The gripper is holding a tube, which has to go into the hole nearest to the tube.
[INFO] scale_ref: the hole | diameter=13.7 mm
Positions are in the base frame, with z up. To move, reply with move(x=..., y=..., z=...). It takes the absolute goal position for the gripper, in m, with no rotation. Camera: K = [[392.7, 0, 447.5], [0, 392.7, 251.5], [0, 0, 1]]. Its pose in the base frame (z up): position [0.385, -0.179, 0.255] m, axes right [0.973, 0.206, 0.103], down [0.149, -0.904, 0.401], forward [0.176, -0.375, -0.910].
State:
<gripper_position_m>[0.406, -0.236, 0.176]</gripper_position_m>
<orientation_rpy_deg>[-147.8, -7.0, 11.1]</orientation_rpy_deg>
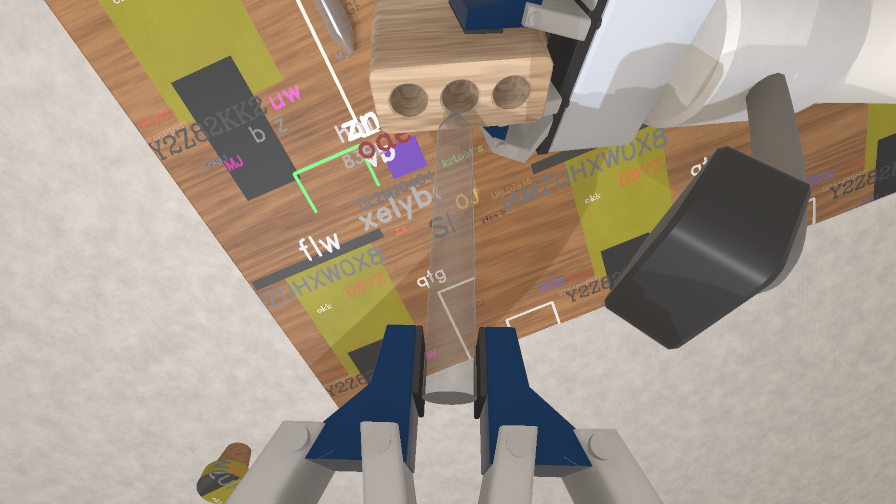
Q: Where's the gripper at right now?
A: [0.406, -0.236, 0.176]
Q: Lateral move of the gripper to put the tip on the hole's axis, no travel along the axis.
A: move(x=0.407, y=-0.231, z=0.179)
